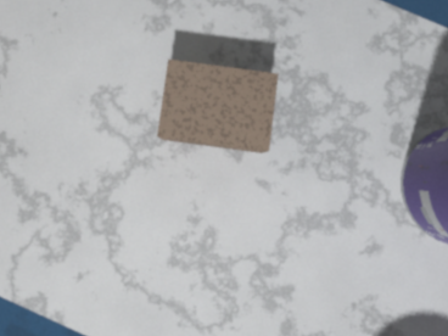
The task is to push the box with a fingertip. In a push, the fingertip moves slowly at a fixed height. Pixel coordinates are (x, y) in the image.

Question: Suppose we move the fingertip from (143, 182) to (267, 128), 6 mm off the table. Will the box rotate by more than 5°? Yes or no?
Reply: Yes
